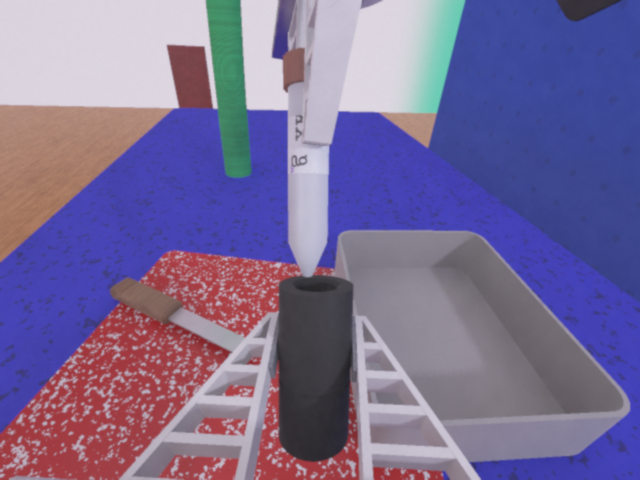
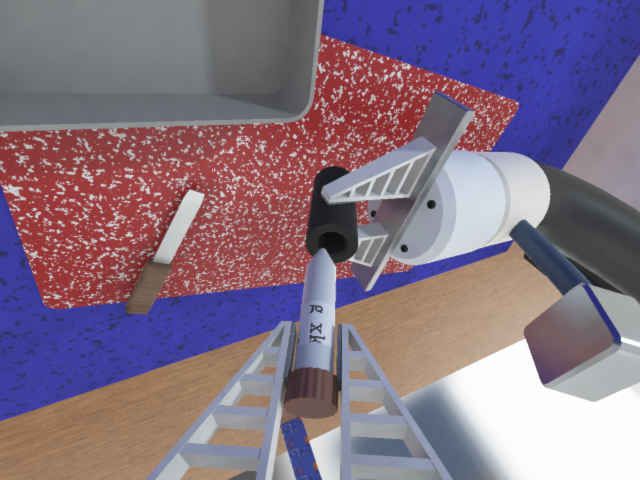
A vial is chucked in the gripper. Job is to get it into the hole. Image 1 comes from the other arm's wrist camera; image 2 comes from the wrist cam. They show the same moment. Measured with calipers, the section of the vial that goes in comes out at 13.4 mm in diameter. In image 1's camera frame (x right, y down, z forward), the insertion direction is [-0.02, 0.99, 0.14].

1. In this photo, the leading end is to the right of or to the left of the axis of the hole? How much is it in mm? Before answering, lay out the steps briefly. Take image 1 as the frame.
Leading end at (307, 275), hole at (316, 284)
Gap along the axis ≈ 2.0 mm
Pushed straight in, it lands at (307, 281)
Its miss has a component of 8.8 px to the left
Scale that way ≈ 2.89 px/mm
Offset = 8.8 / 2.89 = 3.0 mm
Final answer: 3.0 mm left
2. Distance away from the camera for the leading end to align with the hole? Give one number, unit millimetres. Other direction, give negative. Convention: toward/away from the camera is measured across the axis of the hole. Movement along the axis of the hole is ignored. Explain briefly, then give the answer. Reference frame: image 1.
Image 1: leading end at (307, 275), hole at (316, 284)
Image 2: leading end at (322, 250), hole at (331, 244)
Let g be the gap along the axis, d the offset away from image 1's camera, and s the offset to the right in image 1
s ≈ -3.0 mm
In image 1 it looks 3.0 mm out along the axis: 0.96 g + 0.28 d = 3.0
In image 2 it looks -4.3 mm across the axis (right is positive): -0.98 d + 0.18 s = -4.3
Solving: g = 2.0 mm, d = 3.8 mm
Final answer: -3.8
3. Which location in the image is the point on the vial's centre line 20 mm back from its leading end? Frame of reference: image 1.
(307, 218)
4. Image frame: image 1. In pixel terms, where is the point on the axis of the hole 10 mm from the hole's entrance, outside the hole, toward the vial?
(316, 255)
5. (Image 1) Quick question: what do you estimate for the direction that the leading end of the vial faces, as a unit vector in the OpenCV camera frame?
[-0.01, 0.99, 0.14]
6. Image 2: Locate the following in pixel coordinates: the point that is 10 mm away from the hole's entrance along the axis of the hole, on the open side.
(331, 259)
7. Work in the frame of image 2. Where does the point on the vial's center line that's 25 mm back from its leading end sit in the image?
(319, 291)
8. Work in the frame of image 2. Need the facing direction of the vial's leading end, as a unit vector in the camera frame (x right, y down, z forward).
[0.06, -0.66, 0.75]
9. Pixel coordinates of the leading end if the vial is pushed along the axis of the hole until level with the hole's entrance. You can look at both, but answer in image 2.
(322, 247)
